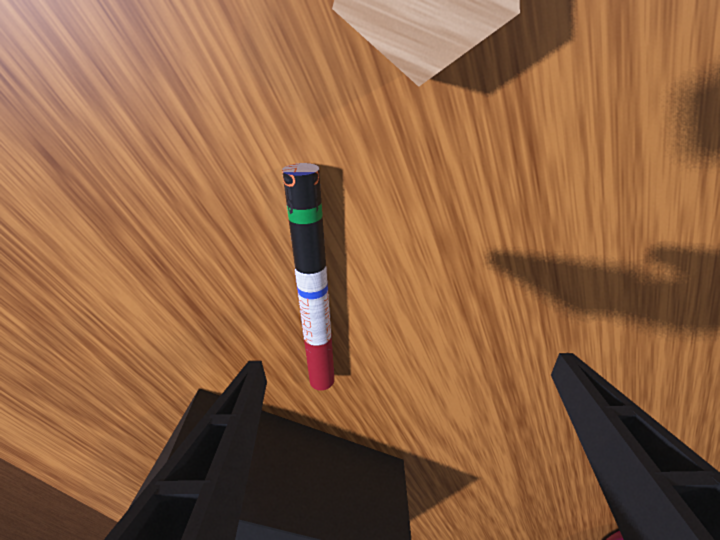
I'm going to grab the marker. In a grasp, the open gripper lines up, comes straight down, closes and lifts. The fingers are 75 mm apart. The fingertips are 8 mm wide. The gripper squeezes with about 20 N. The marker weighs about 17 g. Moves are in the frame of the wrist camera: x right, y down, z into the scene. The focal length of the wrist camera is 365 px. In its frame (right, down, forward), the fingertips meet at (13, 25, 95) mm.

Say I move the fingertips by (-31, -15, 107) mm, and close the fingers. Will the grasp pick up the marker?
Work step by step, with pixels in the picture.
Open fingertips: (259, 291) and (395, 287)
Their height above the table: 4 mm
Way in: clear.
The fingers overlap it by 13 mm from their tips.
Width at the pads: 15 mm
Once gripped, the pads press on it head-on.
Weight: about 17 g
Center of mass: (313, 296), 1 mm horizontally from the middle of where it's gripped
The pads can hold that.
Answer: Yes.
